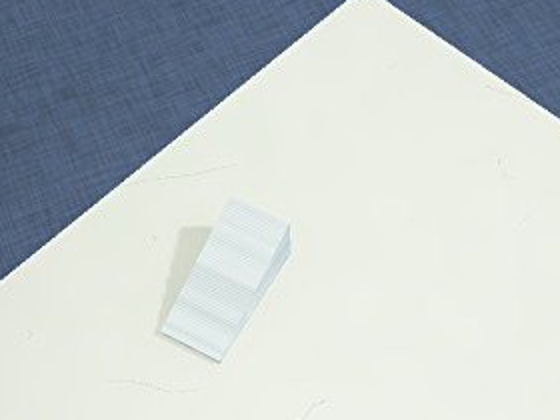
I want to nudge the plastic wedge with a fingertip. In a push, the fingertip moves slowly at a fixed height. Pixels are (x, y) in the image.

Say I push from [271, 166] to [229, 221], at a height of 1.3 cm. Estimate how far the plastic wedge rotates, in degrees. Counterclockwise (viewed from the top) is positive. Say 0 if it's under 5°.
10
